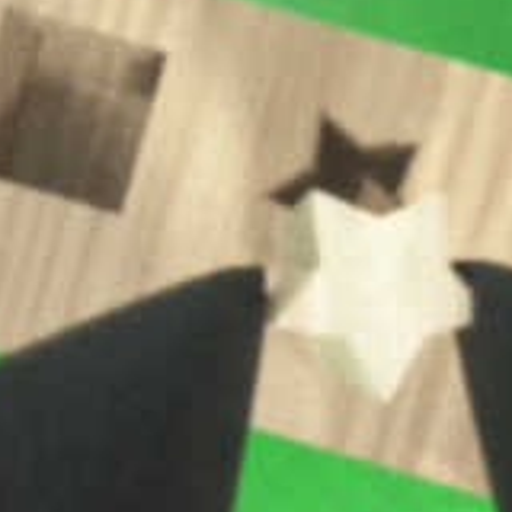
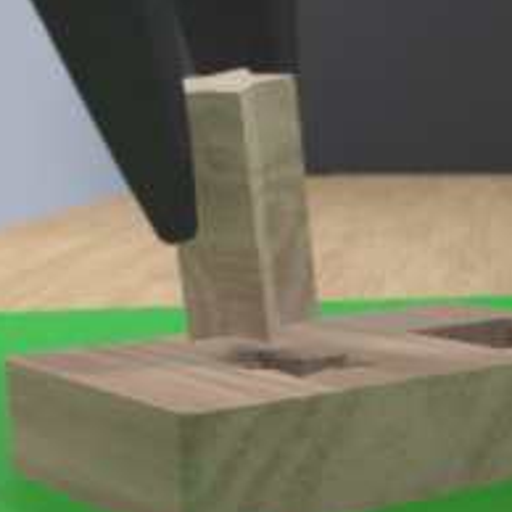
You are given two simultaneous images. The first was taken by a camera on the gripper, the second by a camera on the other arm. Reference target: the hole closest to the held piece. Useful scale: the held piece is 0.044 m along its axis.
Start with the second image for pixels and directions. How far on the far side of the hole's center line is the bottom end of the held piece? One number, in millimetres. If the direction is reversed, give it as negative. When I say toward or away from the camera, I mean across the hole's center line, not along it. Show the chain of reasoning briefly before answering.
Tip at (248, 322), hole at (301, 361)
Gap along the axis ≈ 5.2 mm
Pushed straight in, it lands at (249, 350)
Its miss has a component of 12.4 px farther from the camera
Scale that way ≈ 0.95 px/mm
Offset = 12.4 / 0.95 = 13.1 mm
Final answer: 13.1
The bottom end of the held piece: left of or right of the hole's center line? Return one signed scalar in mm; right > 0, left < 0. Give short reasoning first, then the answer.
Tip at (248, 322), hole at (301, 361)
Gap along the axis ≈ 5.2 mm
Pushed straight in, it lands at (249, 350)
Its miss has a component of 51.2 px left
Scale that way ≈ 5.53 px/mm
Offset = 51.2 / 5.53 = 9.3 mm
Final answer: -9.3
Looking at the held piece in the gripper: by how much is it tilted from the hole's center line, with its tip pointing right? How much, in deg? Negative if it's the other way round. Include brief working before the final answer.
Tip at (248, 322)
30 mm back along its center line: (228, 160)
If it were straight, that would be at (243, 156)
The difference has a component of 14.5 px left
At about 5.65 px/mm, that's 14.5 / 5.65 = 2.6 mm
Its top leans asin(2.6 / 30) = 5° that way, so its tip points right
Final answer: 5
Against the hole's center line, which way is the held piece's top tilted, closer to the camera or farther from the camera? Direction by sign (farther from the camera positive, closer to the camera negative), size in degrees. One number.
-10
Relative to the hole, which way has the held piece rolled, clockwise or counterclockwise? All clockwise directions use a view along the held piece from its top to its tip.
counterclockwise
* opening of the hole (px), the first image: (351, 194)
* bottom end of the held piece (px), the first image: (324, 290)
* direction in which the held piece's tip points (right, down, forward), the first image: [-0.17, 0.03, 0.98]
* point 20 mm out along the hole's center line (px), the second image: (298, 248)
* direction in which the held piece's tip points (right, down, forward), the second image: [0.09, 0.90, 0.43]
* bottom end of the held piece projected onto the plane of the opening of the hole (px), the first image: (326, 289)
